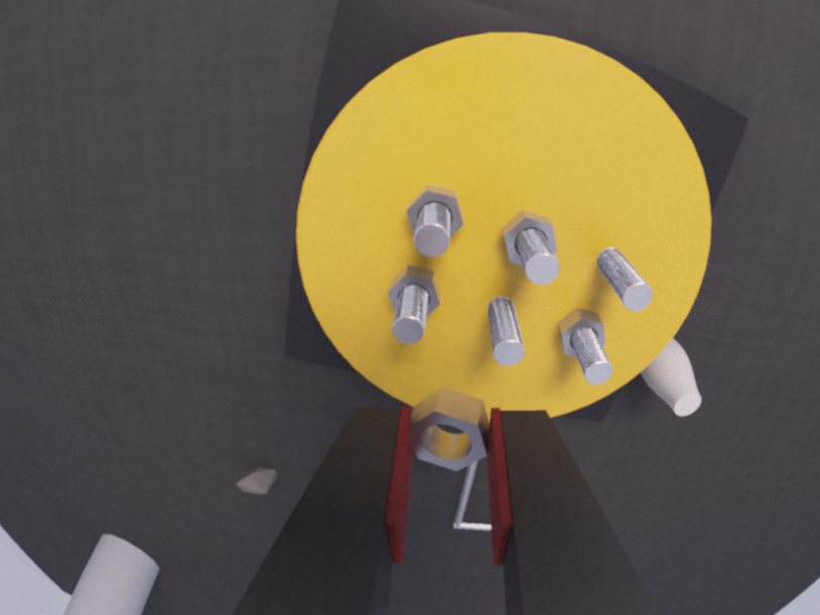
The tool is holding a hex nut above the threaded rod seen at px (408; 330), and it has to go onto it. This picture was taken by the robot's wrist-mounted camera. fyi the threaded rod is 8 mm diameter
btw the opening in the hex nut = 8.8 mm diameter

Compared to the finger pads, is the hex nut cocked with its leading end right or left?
right

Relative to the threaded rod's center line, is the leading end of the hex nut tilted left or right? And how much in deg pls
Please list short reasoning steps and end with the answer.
Leading end at (453, 417)
10 mm back along its center line: (442, 456)
If it were straight, that would be at (453, 457)
The difference has a component of 10.5 px left
At about 5.99 px/mm, that's 10.5 / 5.99 = 1.8 mm
Its tail end leans asin(1.8 / 10) = 10° that way, so its leading end points right
Answer: 10 deg right

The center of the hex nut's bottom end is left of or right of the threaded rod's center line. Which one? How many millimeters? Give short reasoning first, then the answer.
Leading end at (453, 417), threaded rod at (408, 330)
Gap along the axis ≈ 29.4 mm
Pushed straight on, it lands at (454, 332)
Its miss has a component of 46.0 px right
Scale that way ≈ 4.2 px/mm
Offset = 46.0 / 4.2 = 11.0 mm
Answer: 11.0 mm right

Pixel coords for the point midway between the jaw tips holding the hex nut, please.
(450, 430)

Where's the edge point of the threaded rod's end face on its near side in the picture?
(408, 316)

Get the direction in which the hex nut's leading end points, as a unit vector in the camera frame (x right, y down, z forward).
[0.19, -0.50, 0.84]
